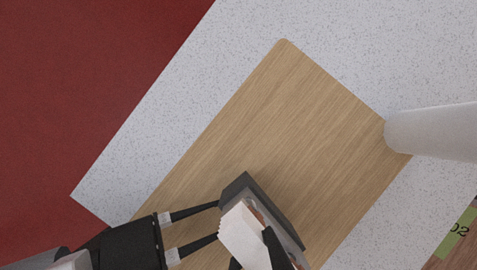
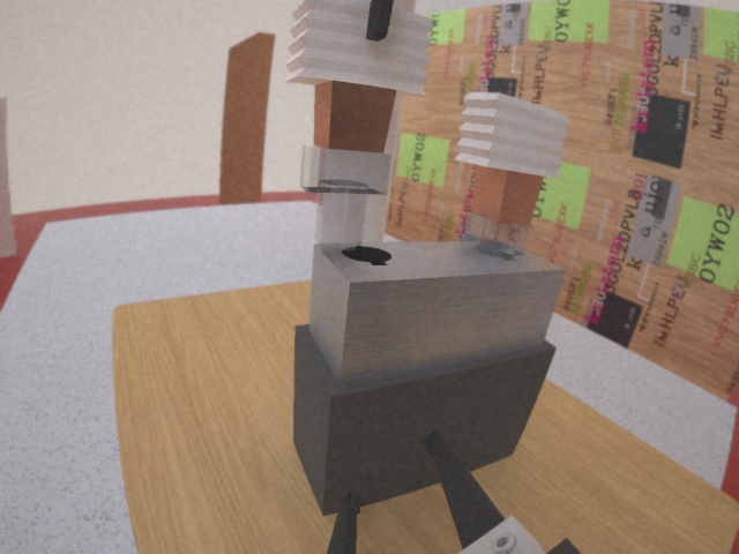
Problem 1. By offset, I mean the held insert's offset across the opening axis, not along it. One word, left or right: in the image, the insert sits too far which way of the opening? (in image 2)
left
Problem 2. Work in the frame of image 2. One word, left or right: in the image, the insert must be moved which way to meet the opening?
right
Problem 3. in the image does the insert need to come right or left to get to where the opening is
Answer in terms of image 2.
right
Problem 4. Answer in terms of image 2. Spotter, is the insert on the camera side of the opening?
No
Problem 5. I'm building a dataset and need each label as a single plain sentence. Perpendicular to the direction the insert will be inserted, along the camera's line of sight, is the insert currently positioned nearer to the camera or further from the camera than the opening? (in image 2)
It is positioned further from the camera.
